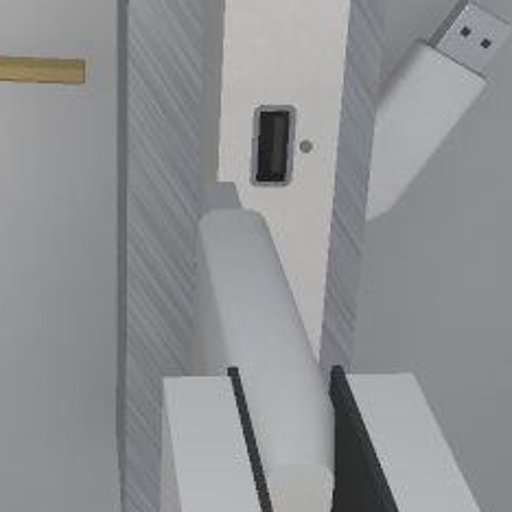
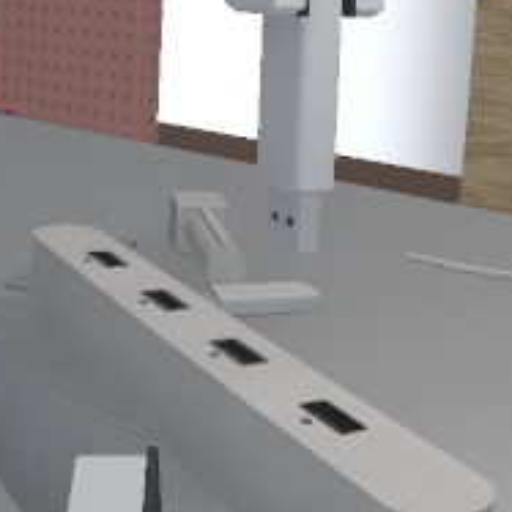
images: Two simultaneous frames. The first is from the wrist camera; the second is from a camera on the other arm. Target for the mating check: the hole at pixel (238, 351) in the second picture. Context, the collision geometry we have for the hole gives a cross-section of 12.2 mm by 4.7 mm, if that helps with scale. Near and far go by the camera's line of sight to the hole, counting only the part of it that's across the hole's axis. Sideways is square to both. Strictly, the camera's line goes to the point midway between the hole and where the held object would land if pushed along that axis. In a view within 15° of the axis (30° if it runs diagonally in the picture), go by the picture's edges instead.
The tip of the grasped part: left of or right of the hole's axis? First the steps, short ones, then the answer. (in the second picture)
Tip at (290, 246), hole at (238, 351)
Gap along the axis ≈ 19.1 mm
Pushed straight in, it lands at (283, 339)
Its miss has a component of 44.6 px right
Scale that way ≈ 5.19 px/mm
Offset = 44.6 / 5.19 = 8.6 mm
Answer: right
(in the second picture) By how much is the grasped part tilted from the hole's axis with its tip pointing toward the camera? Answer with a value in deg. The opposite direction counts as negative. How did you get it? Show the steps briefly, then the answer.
If it were straight, the grasped part would be seen about 74° from end-on
It's seen about 76° from end-on
Its back end leans 76 - 74 = 2° away from the camera, so its tip points toward the camera
Answer: 2
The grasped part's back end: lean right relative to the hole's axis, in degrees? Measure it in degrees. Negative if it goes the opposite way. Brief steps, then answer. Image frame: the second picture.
Tip at (290, 246)
30 mm back along its center line: (298, 90)
If it were straight, that would be at (301, 91)
The difference has a component of 3.2 px left
At about 5.36 px/mm, that's 3.2 / 5.36 = 0.6 mm
Its back end leans asin(0.6 / 30) = 1° that way, so its tip points right
Answer: -1
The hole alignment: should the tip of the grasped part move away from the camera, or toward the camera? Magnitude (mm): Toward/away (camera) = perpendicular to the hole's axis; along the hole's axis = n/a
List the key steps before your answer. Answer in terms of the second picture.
The second picture: tip at (290, 246), hole at (238, 351)
The first picture: tip at (216, 217), hole at (272, 146)
Let g be the gap along the axis, d the offset away from the second picture's camera, and s the offset to the right in the second picture
s ≈ 8.6 mm
In the second picture it looks 20.6 mm out along the axis: 0.93 g + 0.36 d - 0.01 s = 20.6
In the first picture it looks -11.4 mm across the axis (right is positive): -0.85 d - 0.53 s = -11.4
Solving: g = 19.1 mm, d = 8.0 mm
Answer: toward, 8.0 mm
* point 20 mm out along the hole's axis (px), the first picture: (300, 205)
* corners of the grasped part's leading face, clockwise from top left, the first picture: (202, 180), (234, 180), (230, 253), (199, 254)
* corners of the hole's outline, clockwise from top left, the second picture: (212, 342), (233, 339), (265, 361), (243, 364)
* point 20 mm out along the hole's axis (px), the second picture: (244, 250)
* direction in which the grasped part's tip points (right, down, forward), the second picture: [-0.03, 0.99, 0.15]
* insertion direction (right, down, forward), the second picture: [-0.05, 0.98, 0.18]
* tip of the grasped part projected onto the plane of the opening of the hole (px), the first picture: (199, 160)
